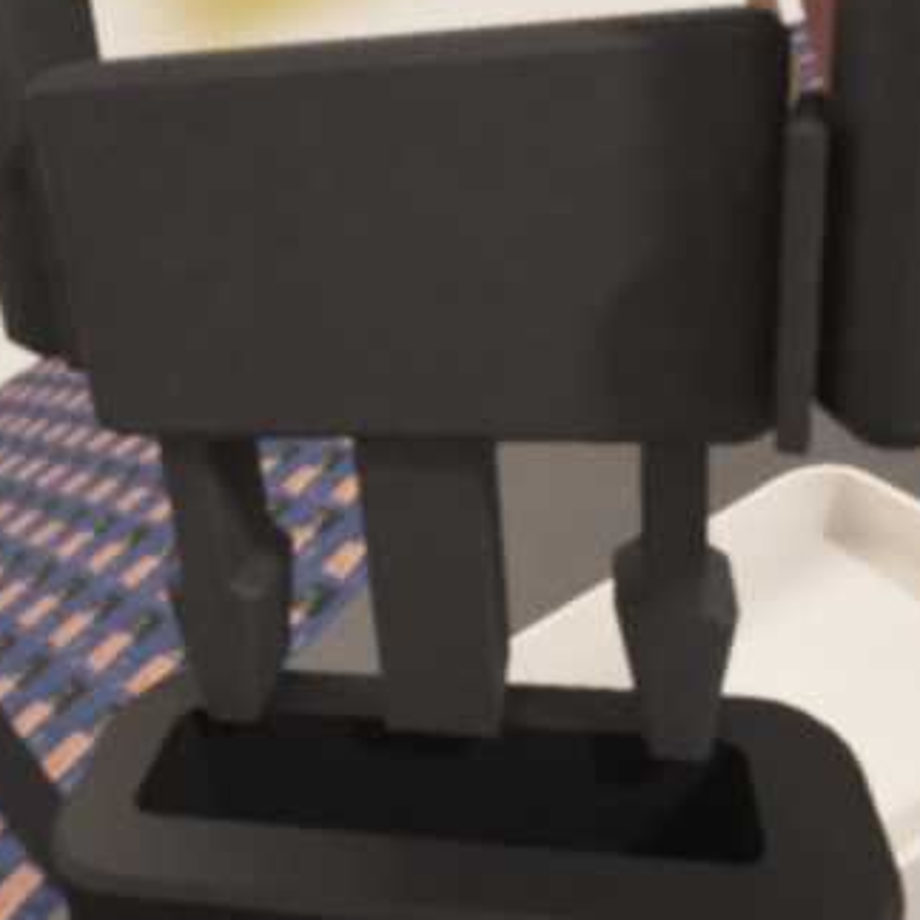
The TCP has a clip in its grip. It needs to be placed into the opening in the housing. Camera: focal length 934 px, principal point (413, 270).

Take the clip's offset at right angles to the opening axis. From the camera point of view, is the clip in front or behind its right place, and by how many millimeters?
Behind, 6.4 mm
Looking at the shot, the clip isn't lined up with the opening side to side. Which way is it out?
Right
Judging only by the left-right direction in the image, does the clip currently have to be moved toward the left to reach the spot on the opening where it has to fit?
Yes
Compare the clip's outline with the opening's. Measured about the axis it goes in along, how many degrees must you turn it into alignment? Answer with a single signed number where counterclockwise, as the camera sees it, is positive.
+2 degrees
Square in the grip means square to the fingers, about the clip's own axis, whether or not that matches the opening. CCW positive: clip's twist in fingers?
+11°
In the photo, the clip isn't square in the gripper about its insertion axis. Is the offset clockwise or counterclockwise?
Counterclockwise
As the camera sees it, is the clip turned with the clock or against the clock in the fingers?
against
